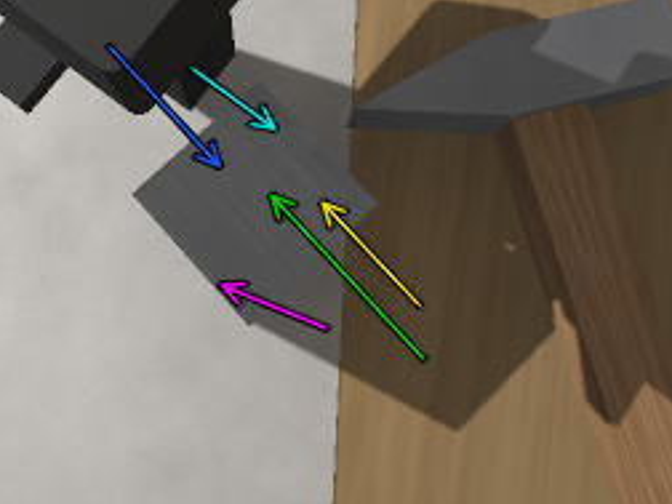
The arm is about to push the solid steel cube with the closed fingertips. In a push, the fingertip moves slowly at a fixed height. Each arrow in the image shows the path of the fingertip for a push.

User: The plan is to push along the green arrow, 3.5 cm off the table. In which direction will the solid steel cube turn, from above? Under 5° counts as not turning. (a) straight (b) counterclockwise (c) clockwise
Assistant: b
